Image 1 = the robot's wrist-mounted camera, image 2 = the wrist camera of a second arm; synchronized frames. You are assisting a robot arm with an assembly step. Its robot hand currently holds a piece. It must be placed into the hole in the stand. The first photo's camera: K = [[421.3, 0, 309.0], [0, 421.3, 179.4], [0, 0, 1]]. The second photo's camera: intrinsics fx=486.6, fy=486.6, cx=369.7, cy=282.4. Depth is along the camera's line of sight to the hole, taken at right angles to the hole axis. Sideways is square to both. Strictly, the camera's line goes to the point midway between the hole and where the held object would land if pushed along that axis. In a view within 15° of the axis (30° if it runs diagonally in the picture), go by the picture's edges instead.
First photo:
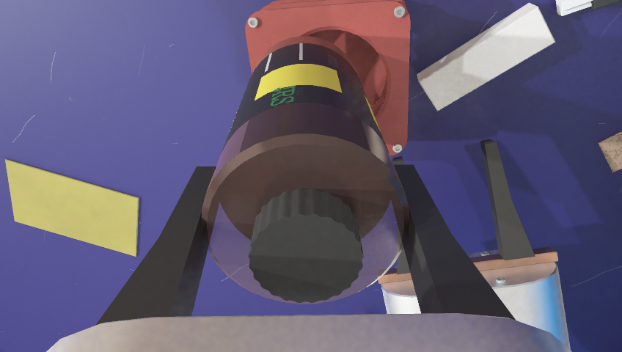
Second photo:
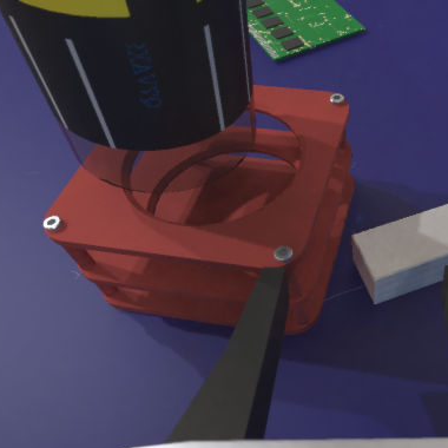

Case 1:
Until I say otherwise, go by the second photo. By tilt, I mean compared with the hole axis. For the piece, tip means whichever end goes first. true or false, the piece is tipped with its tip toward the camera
false
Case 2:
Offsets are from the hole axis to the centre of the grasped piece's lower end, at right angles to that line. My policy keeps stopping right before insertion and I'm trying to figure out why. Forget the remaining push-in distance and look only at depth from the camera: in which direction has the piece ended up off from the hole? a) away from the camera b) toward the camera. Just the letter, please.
a
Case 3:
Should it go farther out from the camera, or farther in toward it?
Farther in toward the camera, 8.9 mm.
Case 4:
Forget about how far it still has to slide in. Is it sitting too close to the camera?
No
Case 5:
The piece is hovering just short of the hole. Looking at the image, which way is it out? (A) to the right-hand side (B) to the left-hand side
B
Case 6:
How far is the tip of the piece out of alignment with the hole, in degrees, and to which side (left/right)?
7 degrees, left
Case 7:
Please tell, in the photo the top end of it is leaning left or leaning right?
right
